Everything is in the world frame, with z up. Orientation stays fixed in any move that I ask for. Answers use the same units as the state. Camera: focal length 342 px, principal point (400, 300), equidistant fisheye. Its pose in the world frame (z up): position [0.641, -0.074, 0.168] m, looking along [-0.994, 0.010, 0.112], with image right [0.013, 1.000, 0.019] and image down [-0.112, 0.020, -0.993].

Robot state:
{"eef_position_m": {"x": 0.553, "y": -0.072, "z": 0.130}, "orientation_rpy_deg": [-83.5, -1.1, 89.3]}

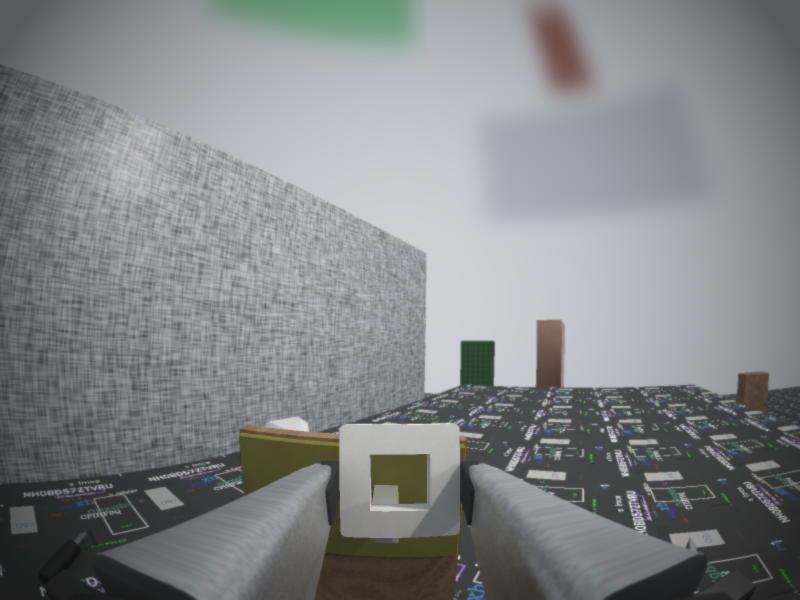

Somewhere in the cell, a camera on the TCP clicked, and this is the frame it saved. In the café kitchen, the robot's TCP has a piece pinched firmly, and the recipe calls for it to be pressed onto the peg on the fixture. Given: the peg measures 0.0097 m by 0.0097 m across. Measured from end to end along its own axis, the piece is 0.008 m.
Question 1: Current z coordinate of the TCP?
0.130

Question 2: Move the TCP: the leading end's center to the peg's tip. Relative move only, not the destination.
{"x": -0.010, "y": -0.004, "z": -0.027}

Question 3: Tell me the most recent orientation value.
[-83.5, -1.1, 89.3]
